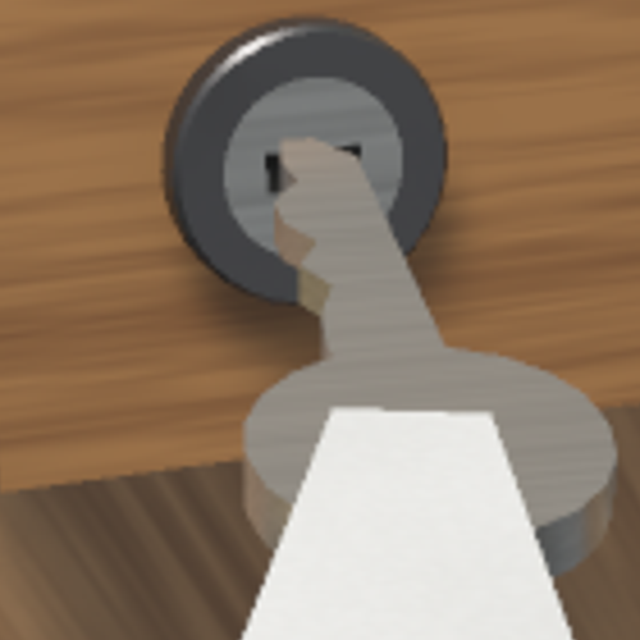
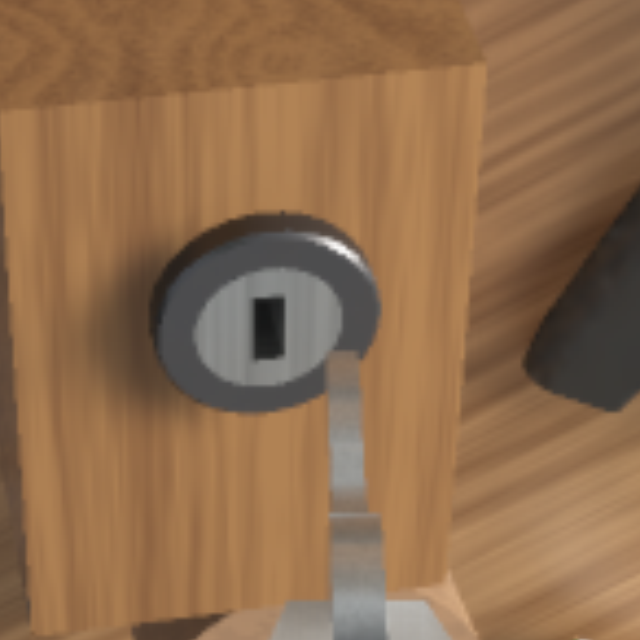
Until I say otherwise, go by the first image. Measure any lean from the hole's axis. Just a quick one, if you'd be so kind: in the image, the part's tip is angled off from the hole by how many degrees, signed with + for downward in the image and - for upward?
-11°

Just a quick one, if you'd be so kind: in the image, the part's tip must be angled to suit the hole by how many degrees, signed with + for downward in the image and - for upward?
+11°

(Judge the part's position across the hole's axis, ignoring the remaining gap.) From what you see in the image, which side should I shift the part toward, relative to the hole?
The right

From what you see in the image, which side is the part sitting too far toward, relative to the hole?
The left

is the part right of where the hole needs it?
no

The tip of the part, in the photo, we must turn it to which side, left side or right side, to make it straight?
left

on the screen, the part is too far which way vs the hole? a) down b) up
b
